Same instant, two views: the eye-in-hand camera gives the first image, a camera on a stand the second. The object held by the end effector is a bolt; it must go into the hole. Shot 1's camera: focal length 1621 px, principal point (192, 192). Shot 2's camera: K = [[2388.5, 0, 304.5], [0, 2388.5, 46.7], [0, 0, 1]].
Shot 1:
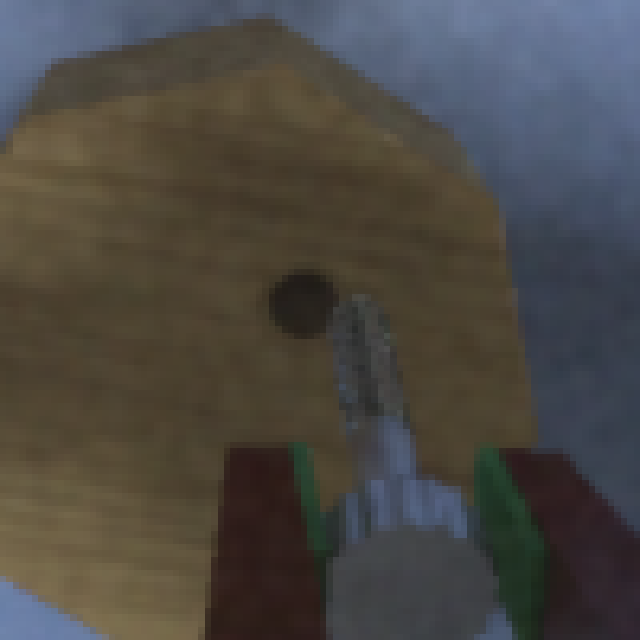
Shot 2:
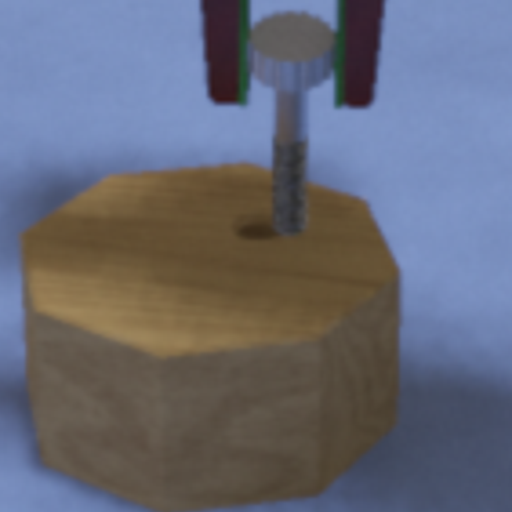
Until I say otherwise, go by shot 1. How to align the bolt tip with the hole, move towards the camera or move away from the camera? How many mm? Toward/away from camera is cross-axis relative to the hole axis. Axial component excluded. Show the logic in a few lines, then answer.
Shot 1: leading end at (358, 321), hole at (304, 309)
Shot 2: leading end at (289, 226), hole at (258, 226)
Let g be the gap along the axis, d the offset away from shot 1's camera, and s the offset to the right in shot 1
s ≈ 4.9 mm
In shot 1 it looks 2.1 mm out along the axis: 0.33 g + 0.94 d - 0.04 s = 2.1
In shot 2 it looks 0.0 mm out along the axis: 0.87 g - 0.48 d + 0.1 s = 0.0
Solving: g = 0.7 mm, d = 2.2 mm
So: Towards, 2.2 mm
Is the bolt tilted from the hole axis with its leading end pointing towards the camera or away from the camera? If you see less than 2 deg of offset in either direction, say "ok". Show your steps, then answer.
If it were straight, the bolt would be seen about 20° from end-on
It's seen about 32° from end-on
Its rear end leans 32 - 20 = 12° away from the camera, so its leading end points towards the camera
So: Towards
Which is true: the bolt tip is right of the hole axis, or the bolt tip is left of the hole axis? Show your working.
Leading end at (358, 321), hole at (304, 309)
Gap along the axis ≈ 0.7 mm
Pushed straight in, it lands at (357, 319)
Its miss has a component of 49.5 px right
Scale that way ≈ 10.1 px/mm
Offset = 49.5 / 10.1 = 4.9 mm
So: Right
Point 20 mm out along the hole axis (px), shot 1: (318, 385)
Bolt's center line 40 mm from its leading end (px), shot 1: (406, 593)
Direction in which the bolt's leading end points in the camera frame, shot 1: [0.00, -0.45, 0.89]
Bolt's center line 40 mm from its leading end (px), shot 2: (291, 38)
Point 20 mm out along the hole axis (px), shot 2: (258, 122)
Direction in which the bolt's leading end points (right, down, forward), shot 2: [-0.01, 0.80, 0.60]
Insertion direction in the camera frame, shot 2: [-0.01, 0.91, 0.42]
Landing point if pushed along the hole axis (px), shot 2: (289, 229)
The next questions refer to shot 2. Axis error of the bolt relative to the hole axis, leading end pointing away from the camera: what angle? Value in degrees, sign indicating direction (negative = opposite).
12
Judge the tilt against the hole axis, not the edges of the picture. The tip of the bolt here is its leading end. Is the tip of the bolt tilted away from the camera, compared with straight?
Yes
